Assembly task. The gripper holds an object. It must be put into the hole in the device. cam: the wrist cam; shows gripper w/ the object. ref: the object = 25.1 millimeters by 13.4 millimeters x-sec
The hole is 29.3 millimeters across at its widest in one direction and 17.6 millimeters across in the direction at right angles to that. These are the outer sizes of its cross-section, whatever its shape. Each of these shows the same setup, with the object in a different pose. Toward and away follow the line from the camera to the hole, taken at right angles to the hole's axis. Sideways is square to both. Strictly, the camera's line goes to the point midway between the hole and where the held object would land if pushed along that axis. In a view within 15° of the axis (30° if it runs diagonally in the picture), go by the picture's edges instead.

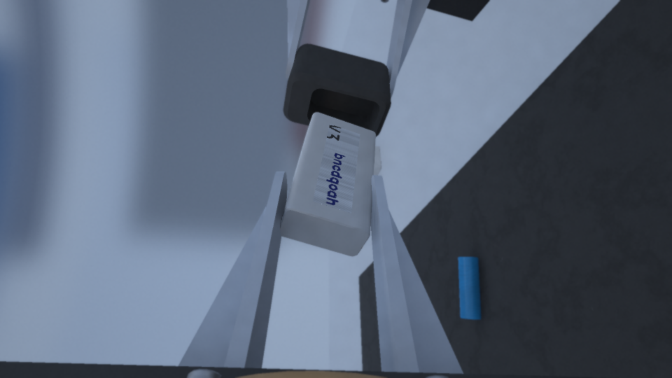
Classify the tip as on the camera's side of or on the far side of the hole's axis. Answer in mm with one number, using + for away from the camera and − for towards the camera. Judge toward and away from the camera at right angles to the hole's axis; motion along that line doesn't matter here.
-2.6
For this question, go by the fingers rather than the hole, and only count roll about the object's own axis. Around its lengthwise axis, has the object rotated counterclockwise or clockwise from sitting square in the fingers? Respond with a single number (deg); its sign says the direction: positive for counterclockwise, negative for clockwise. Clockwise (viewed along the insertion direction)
-16
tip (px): [340, 135]
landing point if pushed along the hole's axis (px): [343, 107]
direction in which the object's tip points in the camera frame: [0.11, -0.69, 0.71]

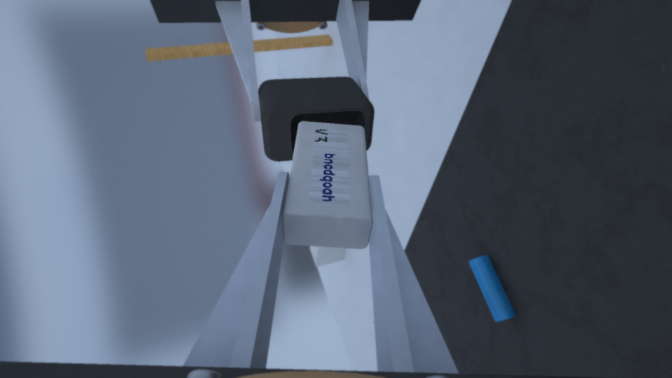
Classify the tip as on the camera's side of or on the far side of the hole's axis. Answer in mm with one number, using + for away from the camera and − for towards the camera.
0.4
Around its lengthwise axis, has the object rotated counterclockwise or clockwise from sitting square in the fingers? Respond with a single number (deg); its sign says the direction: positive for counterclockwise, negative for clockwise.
-3
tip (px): [330, 138]
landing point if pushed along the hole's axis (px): [328, 134]
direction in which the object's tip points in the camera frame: [0.01, -0.66, 0.75]

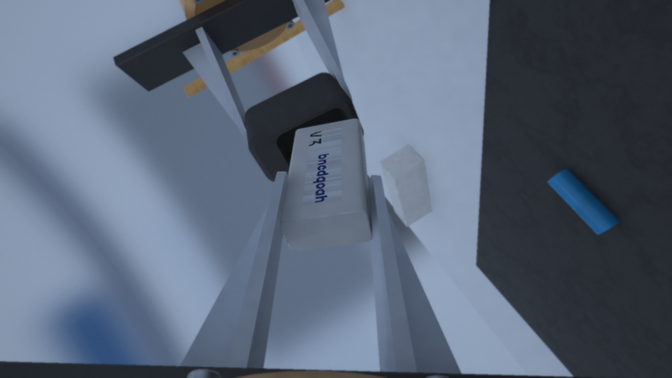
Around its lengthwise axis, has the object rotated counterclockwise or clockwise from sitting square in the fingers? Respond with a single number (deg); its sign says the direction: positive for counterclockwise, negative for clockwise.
15
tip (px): [330, 138]
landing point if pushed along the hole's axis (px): [328, 133]
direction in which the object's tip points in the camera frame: [0.01, -0.66, 0.75]
